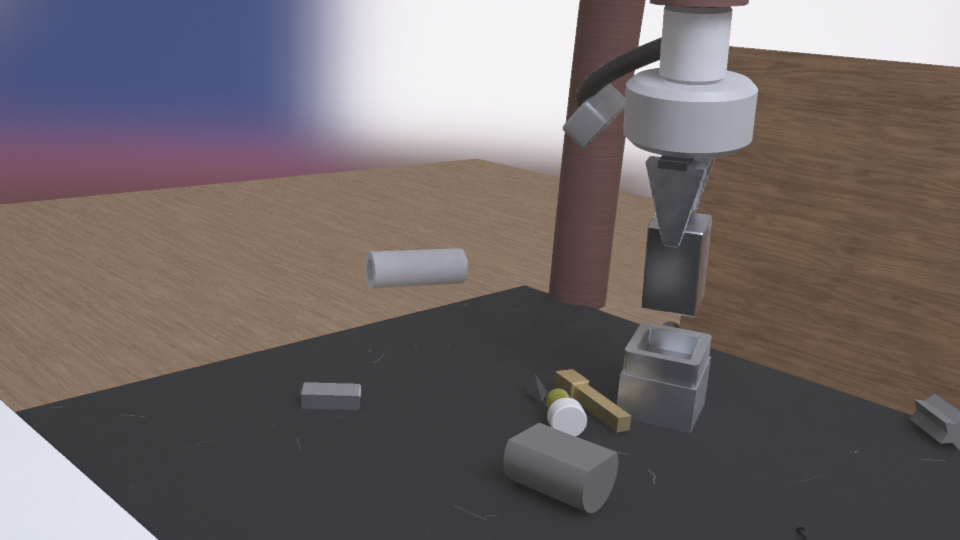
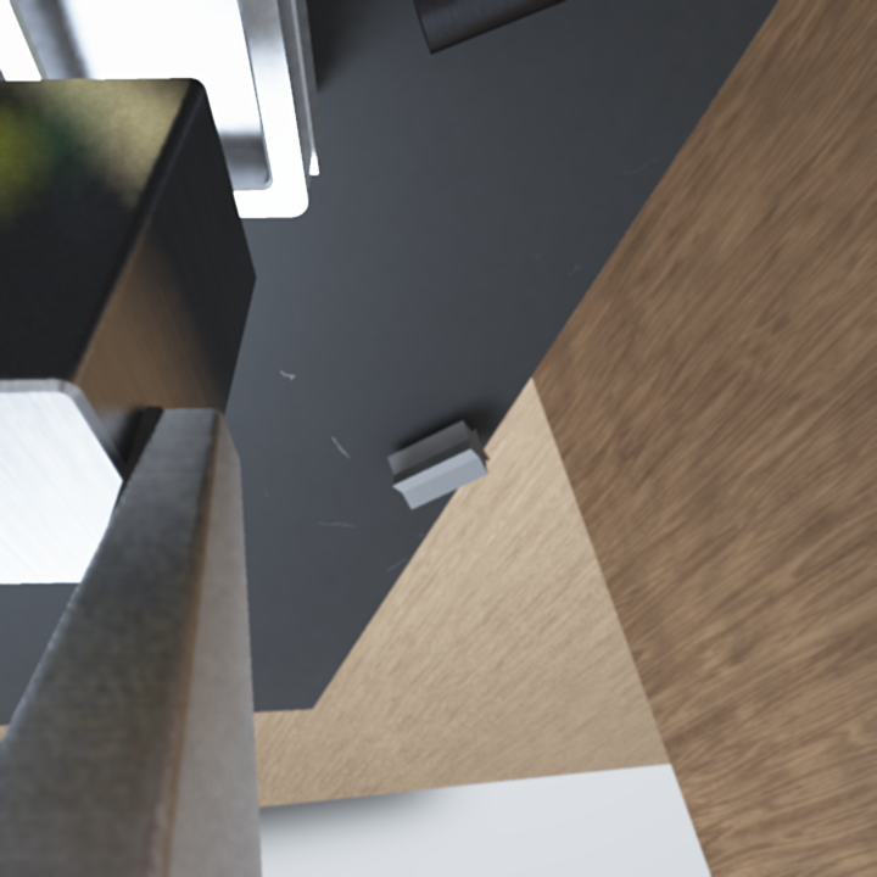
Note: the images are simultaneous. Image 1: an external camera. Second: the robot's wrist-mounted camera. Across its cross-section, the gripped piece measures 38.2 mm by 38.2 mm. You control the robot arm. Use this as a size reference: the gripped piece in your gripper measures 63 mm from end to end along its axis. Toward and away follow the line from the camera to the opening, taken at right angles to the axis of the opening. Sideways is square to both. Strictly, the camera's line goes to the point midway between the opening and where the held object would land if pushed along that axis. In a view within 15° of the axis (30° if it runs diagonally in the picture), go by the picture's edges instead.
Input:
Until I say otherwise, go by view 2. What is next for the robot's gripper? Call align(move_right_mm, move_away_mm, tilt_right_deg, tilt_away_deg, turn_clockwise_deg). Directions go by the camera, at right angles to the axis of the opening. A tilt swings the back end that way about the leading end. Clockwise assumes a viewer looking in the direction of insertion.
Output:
align(-0.6, 0.8, 2, -1, 1)
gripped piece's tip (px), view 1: (673, 301)
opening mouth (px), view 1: (668, 342)
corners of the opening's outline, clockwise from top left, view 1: (649, 326), (700, 336), (689, 359), (636, 348)
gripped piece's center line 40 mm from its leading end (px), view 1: (677, 250)
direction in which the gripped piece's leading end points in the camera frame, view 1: [0.00, 0.91, 0.41]
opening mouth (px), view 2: (155, 100)
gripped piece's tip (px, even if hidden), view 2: (121, 192)
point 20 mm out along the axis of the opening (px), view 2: (133, 154)
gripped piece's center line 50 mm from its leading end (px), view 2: (14, 418)
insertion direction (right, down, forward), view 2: [-0.05, -0.78, 0.62]
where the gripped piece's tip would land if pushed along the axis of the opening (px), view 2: (159, 98)
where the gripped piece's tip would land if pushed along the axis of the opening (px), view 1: (668, 341)
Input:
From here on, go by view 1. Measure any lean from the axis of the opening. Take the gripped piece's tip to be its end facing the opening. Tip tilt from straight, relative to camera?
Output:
2° away from the camera.
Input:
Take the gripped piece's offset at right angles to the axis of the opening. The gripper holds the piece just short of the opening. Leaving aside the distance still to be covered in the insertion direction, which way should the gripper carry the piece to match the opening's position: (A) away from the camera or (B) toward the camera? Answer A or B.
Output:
B
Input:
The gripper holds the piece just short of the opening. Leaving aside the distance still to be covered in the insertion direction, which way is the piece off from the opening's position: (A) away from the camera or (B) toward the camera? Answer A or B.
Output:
A
